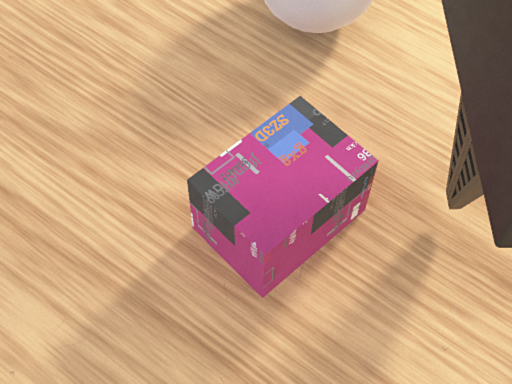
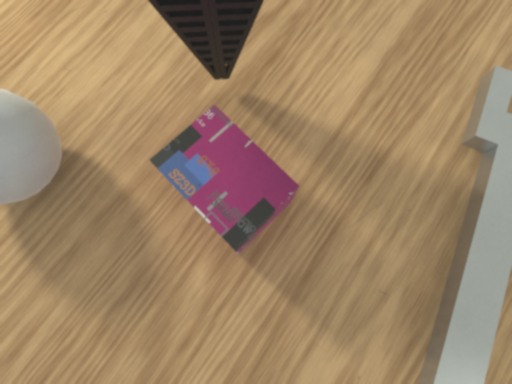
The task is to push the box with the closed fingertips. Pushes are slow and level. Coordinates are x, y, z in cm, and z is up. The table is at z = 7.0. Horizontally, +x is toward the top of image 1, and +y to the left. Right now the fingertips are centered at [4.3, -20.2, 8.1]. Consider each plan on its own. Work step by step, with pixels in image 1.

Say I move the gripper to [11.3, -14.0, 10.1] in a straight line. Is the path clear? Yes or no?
Path of the gripper's tip: [453, 200] to [309, 47]
Height above the table: 1.1 cm to 3.1 cm
Nothing is in the way.
Answer: Yes

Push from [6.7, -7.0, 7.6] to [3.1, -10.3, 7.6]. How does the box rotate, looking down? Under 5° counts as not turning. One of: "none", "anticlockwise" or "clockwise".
Center of mass: [281, 195]
Path: [155, 159] to [226, 228]
Looking along the push, its line passes 2.3 cm right of the center of mass.
Pushing on the right turns it counterclockwise.
Answer: anticlockwise

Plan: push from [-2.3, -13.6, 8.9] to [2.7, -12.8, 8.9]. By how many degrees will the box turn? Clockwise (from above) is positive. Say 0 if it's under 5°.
Center of mass: [281, 195]
Path: [309, 336] to [285, 222]
The line of the push goes through the center of mass.
The fingertip meets that side 34° from head-on, so it slides along it, and the force ends up left of the center of mass.
That turns it clockwise.
Answer: 10
